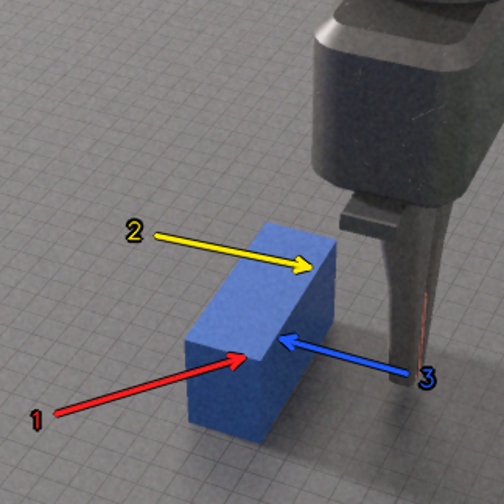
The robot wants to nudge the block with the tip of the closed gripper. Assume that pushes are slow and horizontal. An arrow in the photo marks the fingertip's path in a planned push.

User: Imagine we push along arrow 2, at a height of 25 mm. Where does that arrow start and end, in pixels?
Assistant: From (156, 235) to (308, 267)

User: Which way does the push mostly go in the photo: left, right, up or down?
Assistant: right

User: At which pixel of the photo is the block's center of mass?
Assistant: (263, 329)

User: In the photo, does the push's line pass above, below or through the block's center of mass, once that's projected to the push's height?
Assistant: Above it

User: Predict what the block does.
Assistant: It slides, and turns clockwise by about 30° (seen from above).
